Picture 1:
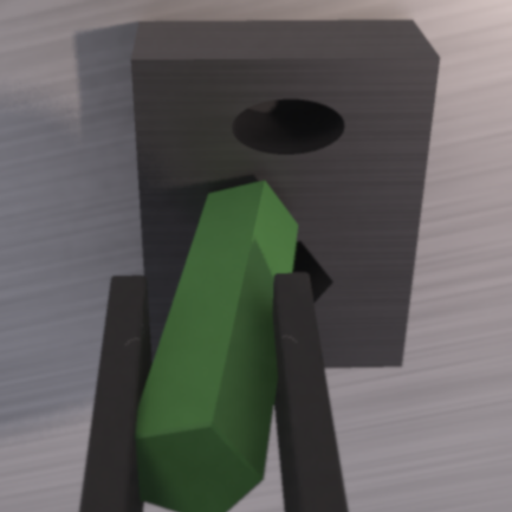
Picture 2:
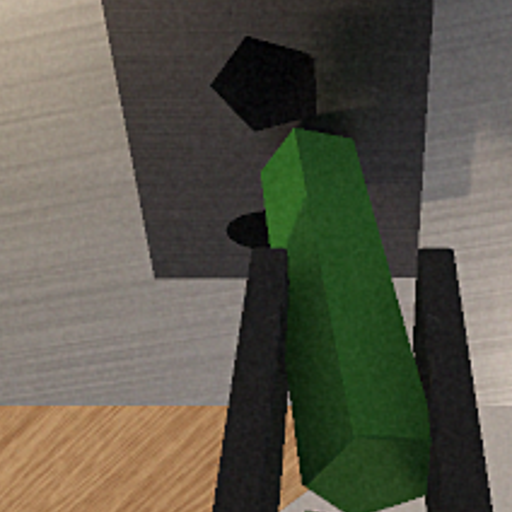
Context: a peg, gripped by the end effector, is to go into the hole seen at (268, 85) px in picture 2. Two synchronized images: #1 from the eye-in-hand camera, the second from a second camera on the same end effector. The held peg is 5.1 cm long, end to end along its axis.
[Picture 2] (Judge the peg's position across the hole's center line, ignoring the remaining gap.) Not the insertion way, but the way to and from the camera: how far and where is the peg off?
11.0 mm too far from the camera
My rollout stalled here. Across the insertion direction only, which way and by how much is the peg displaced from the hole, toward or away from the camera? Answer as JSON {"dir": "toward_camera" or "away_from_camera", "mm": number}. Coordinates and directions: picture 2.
{"dir": "away_from_camera", "mm": 11.0}
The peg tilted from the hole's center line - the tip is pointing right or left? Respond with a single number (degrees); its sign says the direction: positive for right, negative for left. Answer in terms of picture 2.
-9
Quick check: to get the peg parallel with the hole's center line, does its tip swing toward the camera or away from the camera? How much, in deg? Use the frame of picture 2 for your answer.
2° toward
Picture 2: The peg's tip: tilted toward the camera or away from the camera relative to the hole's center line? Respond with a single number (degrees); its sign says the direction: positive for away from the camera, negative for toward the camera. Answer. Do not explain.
2
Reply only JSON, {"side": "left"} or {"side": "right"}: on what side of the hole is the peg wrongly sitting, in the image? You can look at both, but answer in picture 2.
{"side": "right"}
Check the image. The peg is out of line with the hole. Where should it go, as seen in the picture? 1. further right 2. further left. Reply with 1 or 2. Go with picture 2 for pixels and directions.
2
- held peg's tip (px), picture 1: (248, 221)
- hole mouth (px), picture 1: (283, 282)
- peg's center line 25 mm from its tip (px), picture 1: (226, 320)
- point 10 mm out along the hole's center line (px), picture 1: (288, 319)
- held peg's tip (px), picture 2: (311, 166)
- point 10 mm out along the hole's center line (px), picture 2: (262, 128)
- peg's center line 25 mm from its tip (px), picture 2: (337, 289)
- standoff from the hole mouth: 2.0 mm
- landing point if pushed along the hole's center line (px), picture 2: (312, 158)
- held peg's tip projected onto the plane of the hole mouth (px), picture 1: (248, 214)
